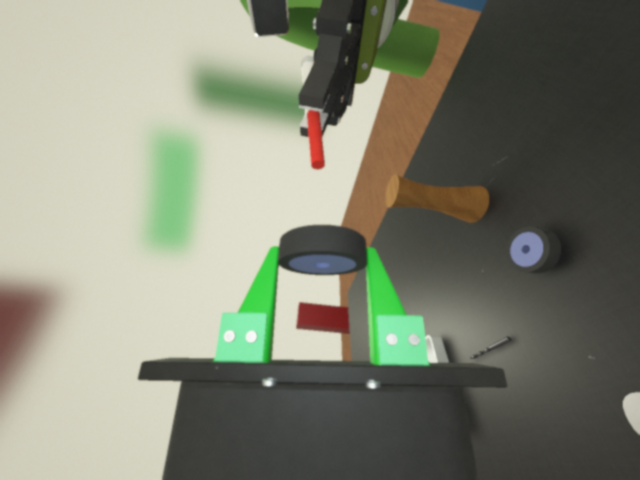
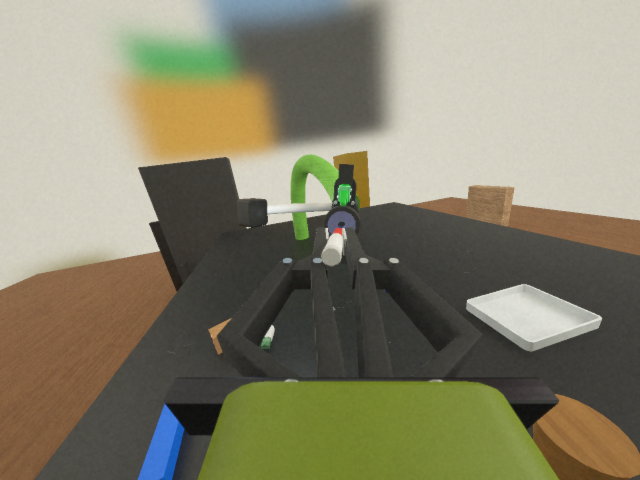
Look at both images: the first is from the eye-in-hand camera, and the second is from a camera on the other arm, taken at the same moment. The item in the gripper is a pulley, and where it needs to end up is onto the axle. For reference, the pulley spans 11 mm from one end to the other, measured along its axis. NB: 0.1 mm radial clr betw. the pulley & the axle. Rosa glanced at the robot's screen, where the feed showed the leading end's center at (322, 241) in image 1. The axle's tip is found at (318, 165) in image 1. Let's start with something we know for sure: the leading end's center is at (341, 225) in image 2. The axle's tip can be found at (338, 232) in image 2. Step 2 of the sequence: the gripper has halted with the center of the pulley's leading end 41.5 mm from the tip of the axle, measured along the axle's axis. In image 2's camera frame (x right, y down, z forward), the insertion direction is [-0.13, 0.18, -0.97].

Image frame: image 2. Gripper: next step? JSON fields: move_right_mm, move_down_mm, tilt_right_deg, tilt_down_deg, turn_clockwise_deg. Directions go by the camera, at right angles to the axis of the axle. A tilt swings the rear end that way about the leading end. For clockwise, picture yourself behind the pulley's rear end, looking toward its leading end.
{"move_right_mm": -1.3, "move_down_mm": 1.0, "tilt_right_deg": -1, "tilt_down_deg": 5, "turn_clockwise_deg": 0}
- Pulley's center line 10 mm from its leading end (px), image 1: (322, 263)
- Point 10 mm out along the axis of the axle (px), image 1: (319, 181)
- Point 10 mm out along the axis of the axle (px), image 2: (339, 230)
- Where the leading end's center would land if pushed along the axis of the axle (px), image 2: (340, 230)
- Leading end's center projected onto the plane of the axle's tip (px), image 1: (316, 166)
